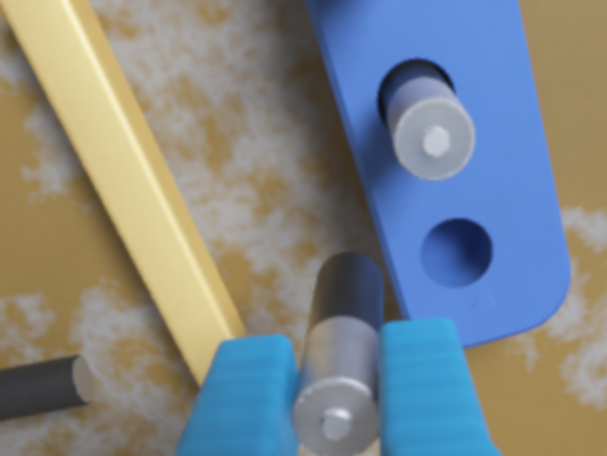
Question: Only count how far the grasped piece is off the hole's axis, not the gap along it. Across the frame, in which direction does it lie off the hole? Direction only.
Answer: left
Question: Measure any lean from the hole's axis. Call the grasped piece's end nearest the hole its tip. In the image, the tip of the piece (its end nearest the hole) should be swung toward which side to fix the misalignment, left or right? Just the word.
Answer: left
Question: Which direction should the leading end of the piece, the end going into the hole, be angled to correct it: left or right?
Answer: left
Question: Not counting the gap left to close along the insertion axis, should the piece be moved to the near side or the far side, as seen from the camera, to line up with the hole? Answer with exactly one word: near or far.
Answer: far
